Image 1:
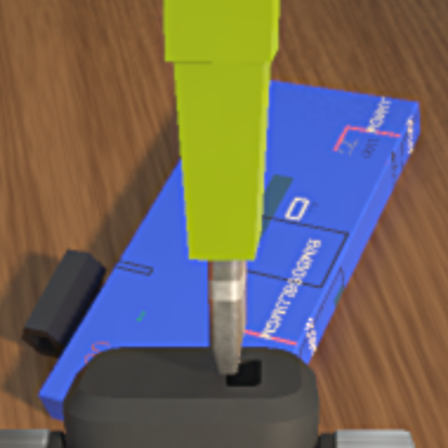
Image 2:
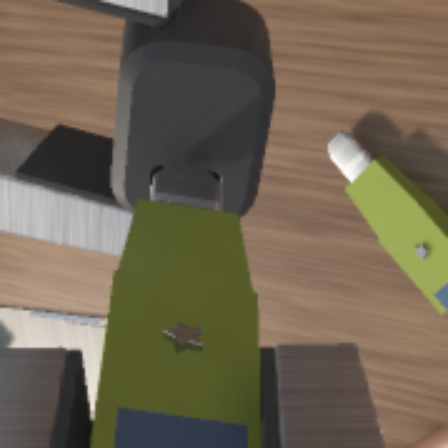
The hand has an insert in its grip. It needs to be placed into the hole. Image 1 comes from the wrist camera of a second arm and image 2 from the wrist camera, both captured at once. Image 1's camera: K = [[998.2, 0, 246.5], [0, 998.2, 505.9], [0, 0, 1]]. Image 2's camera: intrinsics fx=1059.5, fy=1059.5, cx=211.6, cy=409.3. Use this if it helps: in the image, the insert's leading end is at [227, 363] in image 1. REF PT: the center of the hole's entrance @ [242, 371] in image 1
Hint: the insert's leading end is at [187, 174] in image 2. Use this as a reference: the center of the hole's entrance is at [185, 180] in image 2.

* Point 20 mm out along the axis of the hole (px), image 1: [242, 159]
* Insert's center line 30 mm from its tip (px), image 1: [225, 26]
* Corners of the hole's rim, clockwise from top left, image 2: [152, 165], [221, 172], [218, 195], [150, 188]
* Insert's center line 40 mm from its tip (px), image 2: [175, 390]
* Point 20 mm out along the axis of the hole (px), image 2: [185, 275]
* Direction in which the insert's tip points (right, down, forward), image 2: [0.01, -0.69, 0.72]
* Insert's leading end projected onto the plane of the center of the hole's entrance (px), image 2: [187, 170]
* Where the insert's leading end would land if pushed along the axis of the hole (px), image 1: [228, 371]
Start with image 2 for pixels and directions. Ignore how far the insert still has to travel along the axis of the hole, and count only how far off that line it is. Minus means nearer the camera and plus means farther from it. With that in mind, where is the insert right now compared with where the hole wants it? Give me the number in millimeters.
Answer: -1.4 mm
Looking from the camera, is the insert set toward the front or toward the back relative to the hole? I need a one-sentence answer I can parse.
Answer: It is set toward the front.
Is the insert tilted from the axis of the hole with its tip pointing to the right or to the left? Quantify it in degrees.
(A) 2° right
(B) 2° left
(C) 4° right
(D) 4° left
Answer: A
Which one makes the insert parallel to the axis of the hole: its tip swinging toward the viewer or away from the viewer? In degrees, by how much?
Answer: 0°
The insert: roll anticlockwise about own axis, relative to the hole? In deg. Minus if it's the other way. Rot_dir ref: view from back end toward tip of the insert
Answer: -3
